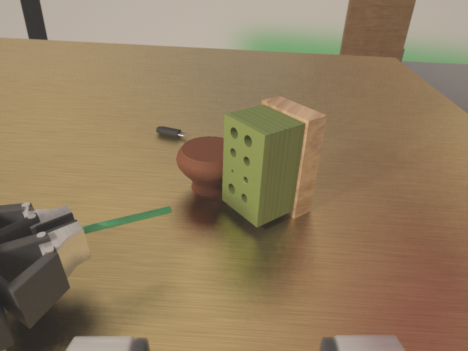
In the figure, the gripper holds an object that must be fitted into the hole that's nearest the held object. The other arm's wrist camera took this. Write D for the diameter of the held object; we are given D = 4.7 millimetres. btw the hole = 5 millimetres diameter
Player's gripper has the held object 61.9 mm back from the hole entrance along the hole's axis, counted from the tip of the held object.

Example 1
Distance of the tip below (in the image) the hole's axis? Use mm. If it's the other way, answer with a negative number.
0.8
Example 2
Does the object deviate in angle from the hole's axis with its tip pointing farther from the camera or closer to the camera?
Closer
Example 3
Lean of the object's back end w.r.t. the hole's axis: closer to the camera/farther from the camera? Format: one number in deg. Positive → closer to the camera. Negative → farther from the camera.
-9
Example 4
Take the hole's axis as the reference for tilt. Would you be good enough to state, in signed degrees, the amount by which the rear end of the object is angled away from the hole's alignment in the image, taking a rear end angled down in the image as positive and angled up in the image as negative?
-7°
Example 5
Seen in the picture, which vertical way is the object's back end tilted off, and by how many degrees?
Up, 7°
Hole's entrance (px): (245, 180)
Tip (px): (170, 209)
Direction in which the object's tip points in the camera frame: [0.90, -0.20, 0.40]
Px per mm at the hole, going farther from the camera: 0.8
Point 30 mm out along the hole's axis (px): (211, 192)
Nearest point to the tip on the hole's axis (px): (170, 208)
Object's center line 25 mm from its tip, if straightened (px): (134, 222)
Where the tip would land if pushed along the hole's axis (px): (245, 181)
